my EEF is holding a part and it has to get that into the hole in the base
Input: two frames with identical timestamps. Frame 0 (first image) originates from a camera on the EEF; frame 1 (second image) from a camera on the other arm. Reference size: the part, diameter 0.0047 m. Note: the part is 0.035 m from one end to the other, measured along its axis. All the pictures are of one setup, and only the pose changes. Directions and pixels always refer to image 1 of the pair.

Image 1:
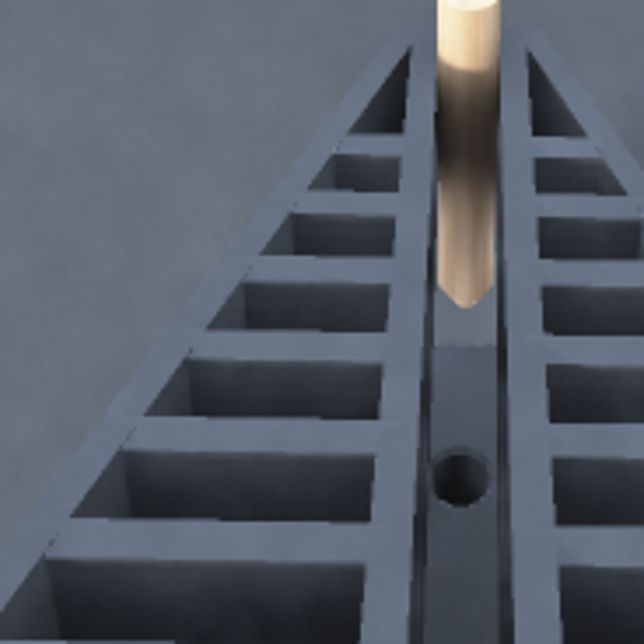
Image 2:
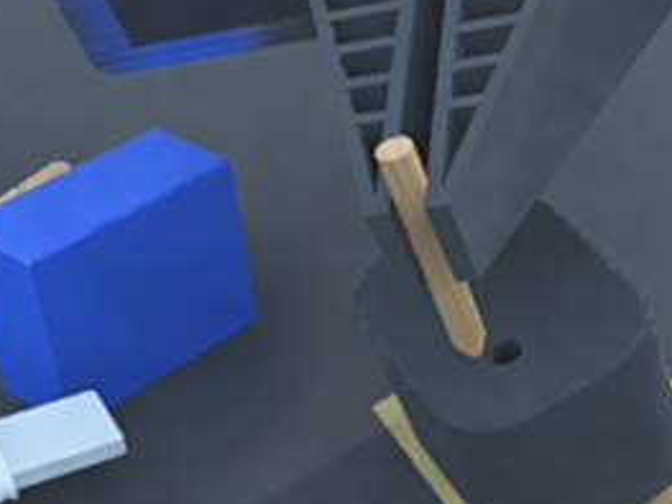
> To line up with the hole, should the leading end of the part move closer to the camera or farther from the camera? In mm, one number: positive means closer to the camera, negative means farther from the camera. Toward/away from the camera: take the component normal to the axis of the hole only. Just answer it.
10.5

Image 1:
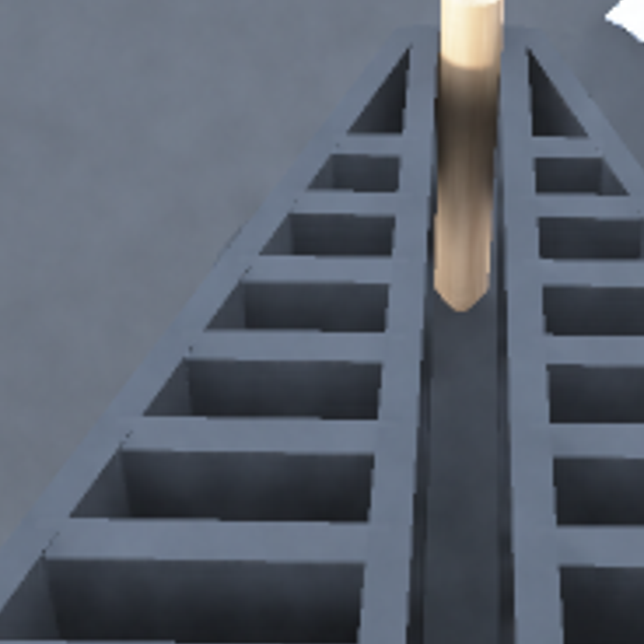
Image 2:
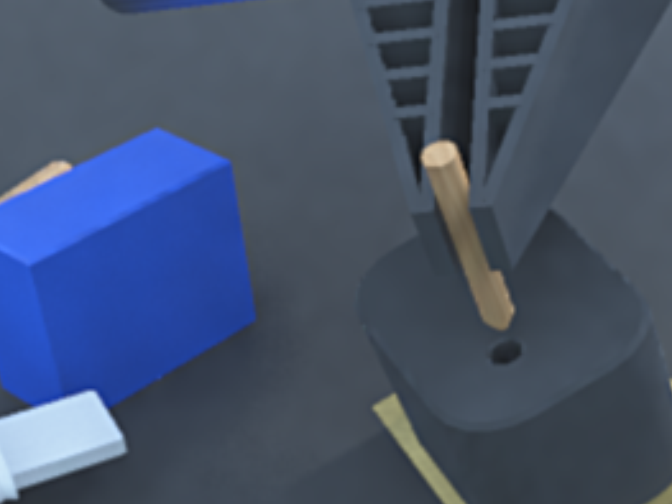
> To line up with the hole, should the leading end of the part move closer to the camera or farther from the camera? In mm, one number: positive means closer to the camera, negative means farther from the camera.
-4.9

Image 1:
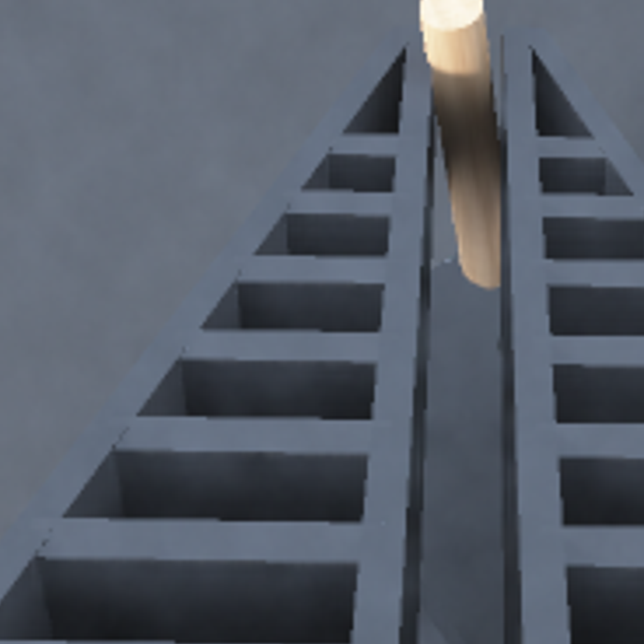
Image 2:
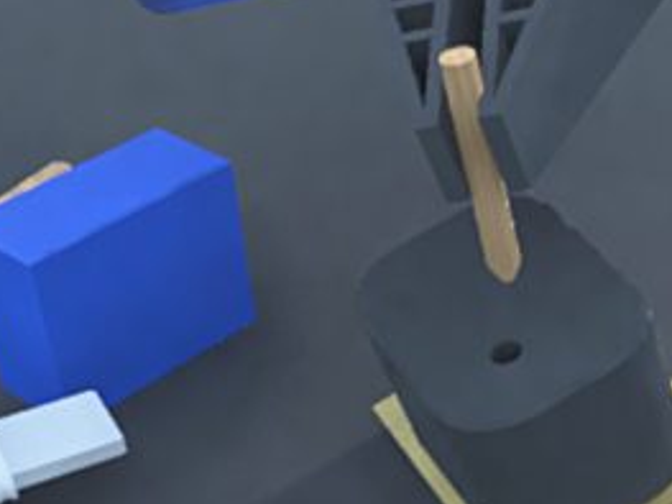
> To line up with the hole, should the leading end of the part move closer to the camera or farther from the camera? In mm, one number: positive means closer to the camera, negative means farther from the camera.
-2.4

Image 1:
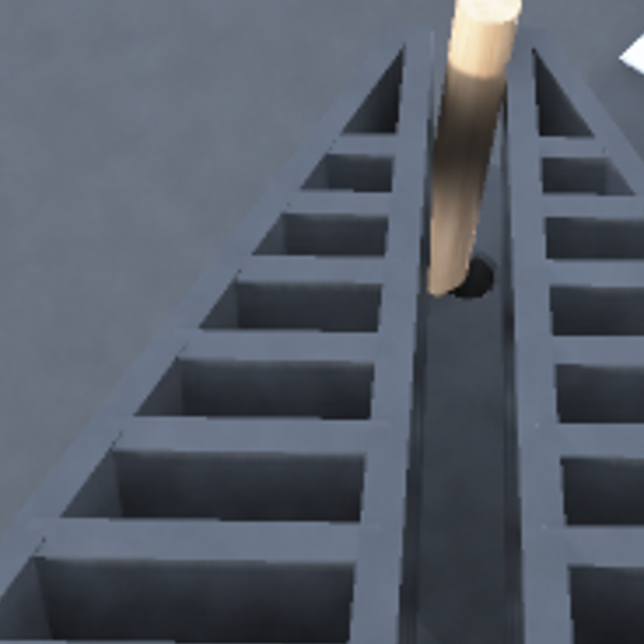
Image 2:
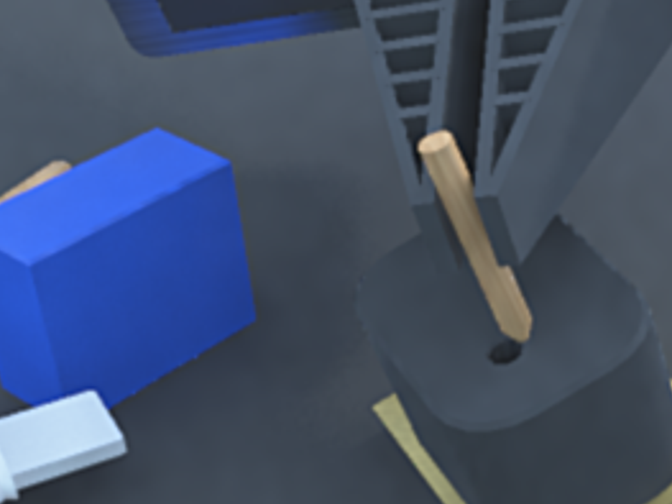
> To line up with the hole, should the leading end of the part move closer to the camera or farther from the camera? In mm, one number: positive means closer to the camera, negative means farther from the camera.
-2.0
